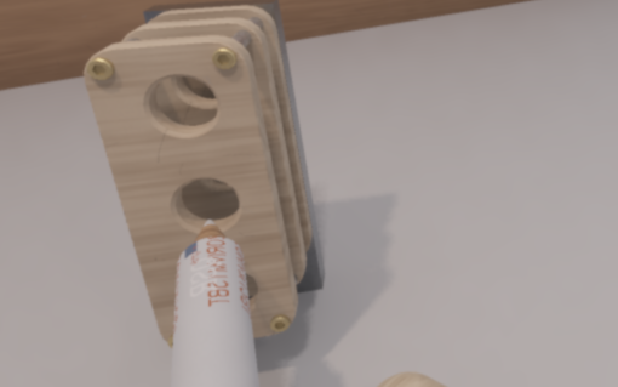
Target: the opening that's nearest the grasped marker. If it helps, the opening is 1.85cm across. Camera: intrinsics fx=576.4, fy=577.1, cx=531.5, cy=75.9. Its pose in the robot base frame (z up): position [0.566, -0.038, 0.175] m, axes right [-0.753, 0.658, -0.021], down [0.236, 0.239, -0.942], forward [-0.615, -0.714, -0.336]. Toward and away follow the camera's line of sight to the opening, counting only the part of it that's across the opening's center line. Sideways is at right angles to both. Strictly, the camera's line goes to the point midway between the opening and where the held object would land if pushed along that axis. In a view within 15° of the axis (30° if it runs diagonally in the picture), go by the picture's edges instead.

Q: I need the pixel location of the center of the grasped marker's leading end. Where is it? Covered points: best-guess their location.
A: [209, 221]
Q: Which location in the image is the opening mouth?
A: [206, 206]
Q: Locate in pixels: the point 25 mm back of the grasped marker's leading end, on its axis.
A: [211, 265]
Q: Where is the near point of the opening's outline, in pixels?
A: [219, 183]
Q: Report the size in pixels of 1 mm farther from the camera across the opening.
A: 2.8
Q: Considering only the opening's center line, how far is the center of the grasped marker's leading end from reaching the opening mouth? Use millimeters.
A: 3 mm
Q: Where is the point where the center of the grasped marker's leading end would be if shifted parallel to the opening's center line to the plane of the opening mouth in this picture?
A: [212, 216]
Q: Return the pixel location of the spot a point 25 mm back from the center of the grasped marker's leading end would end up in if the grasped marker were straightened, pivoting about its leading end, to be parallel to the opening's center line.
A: [183, 271]
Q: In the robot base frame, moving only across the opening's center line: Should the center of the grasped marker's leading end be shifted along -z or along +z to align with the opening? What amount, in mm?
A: 4 mm +z
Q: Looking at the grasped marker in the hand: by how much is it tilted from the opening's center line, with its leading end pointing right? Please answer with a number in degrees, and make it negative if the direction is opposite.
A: -13
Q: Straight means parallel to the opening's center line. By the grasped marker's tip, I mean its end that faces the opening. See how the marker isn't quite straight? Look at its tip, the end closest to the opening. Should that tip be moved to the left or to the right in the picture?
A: Right
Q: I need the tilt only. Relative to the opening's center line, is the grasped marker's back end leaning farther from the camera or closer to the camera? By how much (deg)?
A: 9 degrees closer
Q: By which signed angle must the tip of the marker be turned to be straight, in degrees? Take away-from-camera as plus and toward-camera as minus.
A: -9°
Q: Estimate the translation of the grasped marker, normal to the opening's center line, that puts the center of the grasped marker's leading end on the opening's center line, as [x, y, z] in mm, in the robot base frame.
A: [0.7, -0.3, 4.0]
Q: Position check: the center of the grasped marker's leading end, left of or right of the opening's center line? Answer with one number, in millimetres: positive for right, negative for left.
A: 3
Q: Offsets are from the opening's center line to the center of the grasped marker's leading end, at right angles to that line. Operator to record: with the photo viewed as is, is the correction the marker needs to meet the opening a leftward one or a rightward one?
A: Leftward
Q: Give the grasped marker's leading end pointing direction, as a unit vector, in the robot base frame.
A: [-0.21, -0.98, 0.00]
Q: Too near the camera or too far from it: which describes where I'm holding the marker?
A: Too far from it.
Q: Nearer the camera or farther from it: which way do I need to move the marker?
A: Nearer the camera.
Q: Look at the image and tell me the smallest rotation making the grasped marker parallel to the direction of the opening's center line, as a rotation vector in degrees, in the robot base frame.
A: [0, 0, -16]
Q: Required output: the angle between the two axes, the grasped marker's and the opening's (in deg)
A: 16
